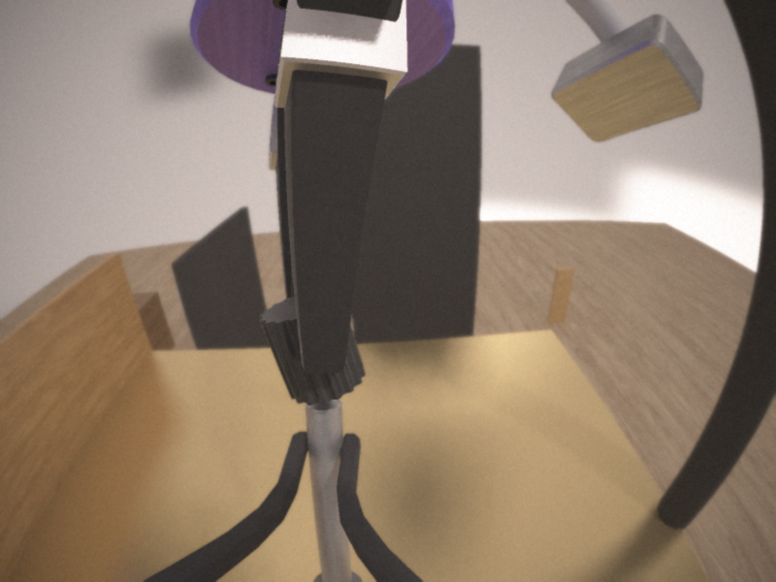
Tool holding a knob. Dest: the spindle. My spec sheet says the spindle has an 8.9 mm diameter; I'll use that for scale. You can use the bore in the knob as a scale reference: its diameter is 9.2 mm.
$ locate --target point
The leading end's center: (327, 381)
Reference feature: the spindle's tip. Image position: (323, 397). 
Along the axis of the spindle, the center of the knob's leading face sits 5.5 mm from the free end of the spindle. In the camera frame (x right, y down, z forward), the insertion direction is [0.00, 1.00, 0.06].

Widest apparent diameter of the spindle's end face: 24 px
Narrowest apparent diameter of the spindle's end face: 8 px
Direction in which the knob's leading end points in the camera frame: [0.24, 0.92, 0.31]
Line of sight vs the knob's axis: 62°
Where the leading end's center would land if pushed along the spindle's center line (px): (328, 405)

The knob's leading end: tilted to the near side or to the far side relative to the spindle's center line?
Far side

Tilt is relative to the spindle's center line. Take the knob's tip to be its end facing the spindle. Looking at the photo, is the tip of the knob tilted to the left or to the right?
To the right.

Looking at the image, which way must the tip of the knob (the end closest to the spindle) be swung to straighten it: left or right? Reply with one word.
left

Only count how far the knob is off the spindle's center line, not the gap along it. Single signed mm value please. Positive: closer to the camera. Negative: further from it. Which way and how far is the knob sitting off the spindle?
5.7

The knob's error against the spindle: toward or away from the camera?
Toward
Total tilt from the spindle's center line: 20°
